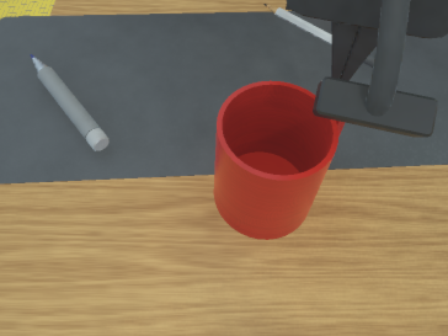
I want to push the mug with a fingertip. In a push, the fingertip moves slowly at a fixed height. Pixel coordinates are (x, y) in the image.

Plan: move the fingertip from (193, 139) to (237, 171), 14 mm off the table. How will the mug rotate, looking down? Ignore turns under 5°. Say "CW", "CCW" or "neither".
CCW
